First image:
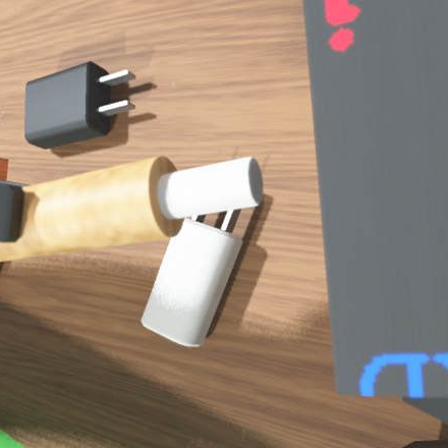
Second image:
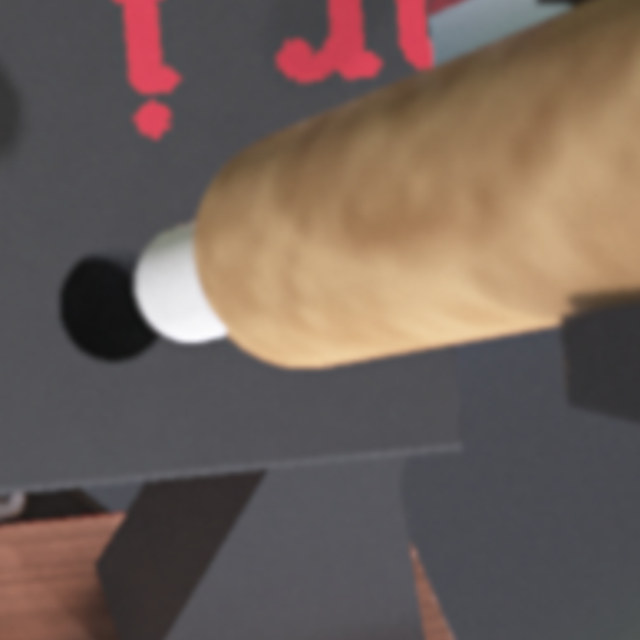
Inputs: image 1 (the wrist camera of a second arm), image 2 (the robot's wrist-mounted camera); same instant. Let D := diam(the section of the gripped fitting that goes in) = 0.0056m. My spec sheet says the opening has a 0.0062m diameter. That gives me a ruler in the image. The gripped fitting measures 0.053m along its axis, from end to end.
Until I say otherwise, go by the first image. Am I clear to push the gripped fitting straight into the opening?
Yes. It's lined up and straight, so push it straight in.
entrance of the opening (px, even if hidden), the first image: [337, 166]
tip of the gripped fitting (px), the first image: [255, 181]
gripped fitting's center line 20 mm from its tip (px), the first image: [108, 207]
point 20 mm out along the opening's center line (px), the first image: [167, 197]
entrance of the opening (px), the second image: [113, 305]
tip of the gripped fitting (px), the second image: [188, 283]
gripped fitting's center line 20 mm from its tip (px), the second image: [422, 214]
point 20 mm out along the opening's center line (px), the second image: [305, 248]
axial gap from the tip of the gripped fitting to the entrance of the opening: 8.8 mm
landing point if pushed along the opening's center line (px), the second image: [113, 305]
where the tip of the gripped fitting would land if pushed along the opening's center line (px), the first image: [337, 166]
